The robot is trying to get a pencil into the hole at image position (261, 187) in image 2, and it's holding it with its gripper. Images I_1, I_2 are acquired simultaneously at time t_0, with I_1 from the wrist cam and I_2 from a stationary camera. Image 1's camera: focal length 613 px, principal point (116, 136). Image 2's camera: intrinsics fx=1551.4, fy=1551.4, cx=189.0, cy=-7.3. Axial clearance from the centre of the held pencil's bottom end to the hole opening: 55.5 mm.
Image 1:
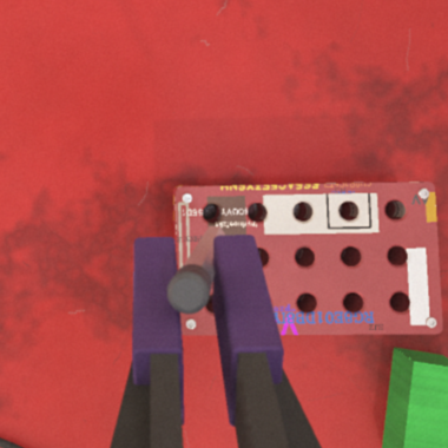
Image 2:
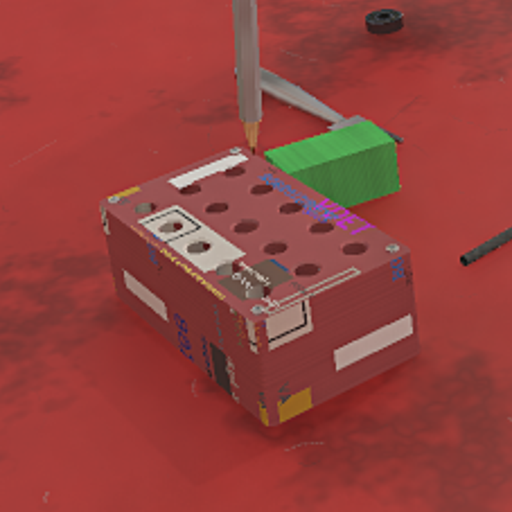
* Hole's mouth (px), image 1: (353, 303)
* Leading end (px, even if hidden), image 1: (216, 231)
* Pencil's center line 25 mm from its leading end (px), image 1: (213, 238)
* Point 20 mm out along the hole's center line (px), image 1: (368, 312)
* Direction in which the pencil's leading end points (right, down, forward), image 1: [0.20, 0.06, 0.98]
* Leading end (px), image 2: (253, 154)
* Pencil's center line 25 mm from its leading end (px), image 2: (249, 93)
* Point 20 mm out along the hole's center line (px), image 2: (254, 144)
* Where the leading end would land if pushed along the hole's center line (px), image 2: (272, 289)
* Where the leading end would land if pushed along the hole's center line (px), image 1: (205, 222)

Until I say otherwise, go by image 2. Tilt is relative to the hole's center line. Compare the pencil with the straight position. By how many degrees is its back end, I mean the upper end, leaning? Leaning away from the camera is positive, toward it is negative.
-7°

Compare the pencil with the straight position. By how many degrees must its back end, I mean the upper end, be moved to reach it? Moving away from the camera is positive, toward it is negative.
+7°

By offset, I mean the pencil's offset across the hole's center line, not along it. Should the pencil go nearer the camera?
No

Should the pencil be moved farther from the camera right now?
Yes

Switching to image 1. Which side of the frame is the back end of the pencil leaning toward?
Left

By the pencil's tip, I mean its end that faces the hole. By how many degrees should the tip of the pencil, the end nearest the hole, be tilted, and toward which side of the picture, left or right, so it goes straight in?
8° to the left

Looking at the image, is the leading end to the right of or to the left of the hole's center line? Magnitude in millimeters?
69.2 mm left

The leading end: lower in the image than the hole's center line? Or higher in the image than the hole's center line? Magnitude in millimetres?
37.7 mm higher

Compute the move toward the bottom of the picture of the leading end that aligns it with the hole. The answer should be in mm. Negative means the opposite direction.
37.7
